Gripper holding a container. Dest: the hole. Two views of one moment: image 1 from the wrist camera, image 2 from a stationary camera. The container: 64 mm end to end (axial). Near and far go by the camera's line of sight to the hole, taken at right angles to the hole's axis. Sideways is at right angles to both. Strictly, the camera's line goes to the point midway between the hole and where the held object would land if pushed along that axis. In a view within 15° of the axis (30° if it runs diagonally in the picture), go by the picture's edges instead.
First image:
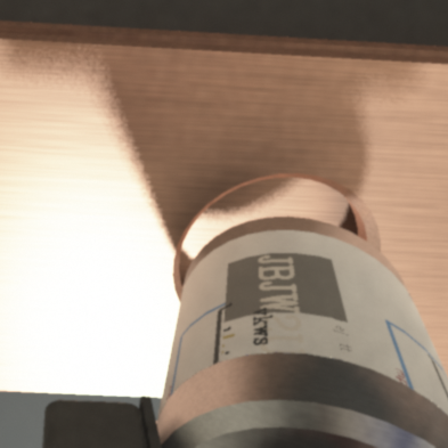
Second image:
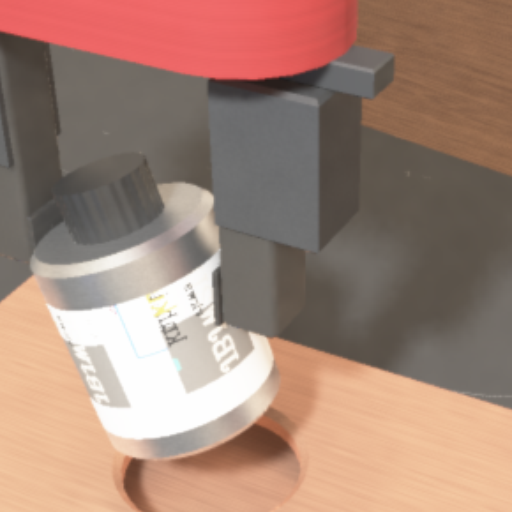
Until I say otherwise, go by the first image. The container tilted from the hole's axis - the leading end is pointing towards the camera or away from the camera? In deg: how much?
Away, 13°

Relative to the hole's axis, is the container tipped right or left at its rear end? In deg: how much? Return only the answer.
Left, 15°

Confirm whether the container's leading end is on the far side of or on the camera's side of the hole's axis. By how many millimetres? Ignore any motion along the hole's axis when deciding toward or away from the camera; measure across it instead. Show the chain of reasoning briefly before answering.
The first image: leading end at (289, 305), hole at (275, 265)
The second image: leading end at (197, 411), hole at (211, 459)
Let g be the gap along the axis, d the offset away from the first image's camera, and s the offset to the right in the first image
s ≈ -2.1 mm
In the first image it looks 8.1 mm out along the axis: 0.67 g + 0.74 d + 0.01 s = 8.1
In the second image it looks 11.8 mm out along the axis: 0.73 g - 0.68 d + 0.03 s = 11.8
Solving: g = 14.4 mm, d = -2.0 mm
Answer: Camera's side, 2.0 mm
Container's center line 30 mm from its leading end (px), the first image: (301, 418)
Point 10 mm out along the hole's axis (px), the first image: (293, 293)
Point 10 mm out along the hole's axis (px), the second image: (208, 429)
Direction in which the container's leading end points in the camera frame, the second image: [0.29, 0.84, 0.45]
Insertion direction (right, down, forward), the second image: [-0.01, 0.78, 0.62]
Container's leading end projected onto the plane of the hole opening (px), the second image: (202, 454)
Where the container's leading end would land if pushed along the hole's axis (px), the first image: (263, 263)
